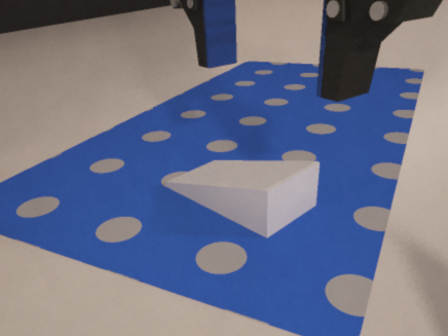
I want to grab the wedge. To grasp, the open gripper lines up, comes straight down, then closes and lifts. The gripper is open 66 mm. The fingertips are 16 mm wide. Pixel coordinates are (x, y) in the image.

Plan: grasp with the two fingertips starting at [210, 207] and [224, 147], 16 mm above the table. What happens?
It slips out as the fingers close.
